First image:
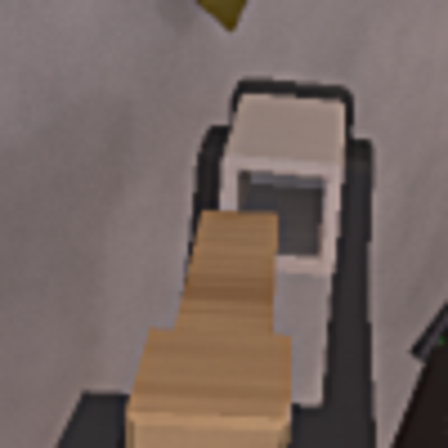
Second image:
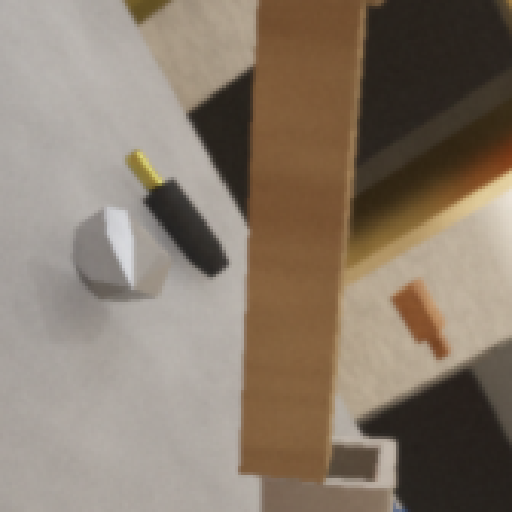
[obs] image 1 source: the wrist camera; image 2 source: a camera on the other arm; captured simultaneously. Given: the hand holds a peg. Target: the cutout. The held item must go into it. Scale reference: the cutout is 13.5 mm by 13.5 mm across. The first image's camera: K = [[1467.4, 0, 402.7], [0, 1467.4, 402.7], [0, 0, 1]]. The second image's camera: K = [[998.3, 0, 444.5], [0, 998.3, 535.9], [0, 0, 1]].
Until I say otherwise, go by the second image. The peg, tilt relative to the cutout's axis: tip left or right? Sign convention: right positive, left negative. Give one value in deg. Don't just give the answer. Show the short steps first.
Tip at x=286, y=465
50 mm back along its center line: x=309, y=86
If it were straight, that would be at x=291, y=84
The difference has a component of 17.6 px right
At about 8.24 px/mm, that's 17.6 / 8.24 = 2.1 mm
Its back end leans asin(2.1 / 50) = 2° that way, so its tip points left
Answer: -2

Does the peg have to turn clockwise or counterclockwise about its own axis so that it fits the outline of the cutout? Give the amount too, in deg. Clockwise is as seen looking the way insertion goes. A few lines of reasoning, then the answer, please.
Across its tip, its midline runs from x=244, y=460 to x=328, y=469
Matched to the cutout, that would run from x=245, y=460 to x=328, y=469
So it's rolled about 1° counterclockwise
Answer: clockwise, 1°

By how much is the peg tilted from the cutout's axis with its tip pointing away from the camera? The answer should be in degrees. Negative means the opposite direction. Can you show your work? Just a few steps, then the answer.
If it were straight, the peg would be seen about 67° from end-on
It's seen about 71° from end-on
Its back end leans 71 - 67 = 4° away from the camera, so its tip points toward the camera
Answer: -4

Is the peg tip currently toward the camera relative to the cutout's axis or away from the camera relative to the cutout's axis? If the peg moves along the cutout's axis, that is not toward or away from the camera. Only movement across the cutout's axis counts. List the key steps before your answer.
The second image: tip at x=286, y=465, cutout at x=332, y=458
The first image: tip at x=239, y=248, cutout at x=279, y=216
Let g be the gap along the axis, d the offset away from the second image's camera, and s the offset to the right in the second image
s ≈ -6.6 mm
In the second image it looks -1.2 mm out along the axis: 0.92 g + 0.39 d + 0.01 s = -1.2
In the first image it looks 6.0 mm out along the axis: 0.35 g - 0.92 d - 0.18 s = 6.0
Solving: g = 0.8 mm, d = -4.9 mm
Answer: toward
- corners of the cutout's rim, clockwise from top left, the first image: x=238, y=171, x=325, y=179, x=318, y=259, x=234, y=252
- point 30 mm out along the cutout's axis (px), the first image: x=267, y=289
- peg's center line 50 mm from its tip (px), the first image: x=223, y=362
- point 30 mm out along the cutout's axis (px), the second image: x=338, y=254
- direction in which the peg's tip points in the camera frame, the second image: [-0.12, 0.92, 0.38]
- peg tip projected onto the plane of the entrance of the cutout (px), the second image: x=286, y=470
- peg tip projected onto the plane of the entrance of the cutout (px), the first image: x=239, y=246
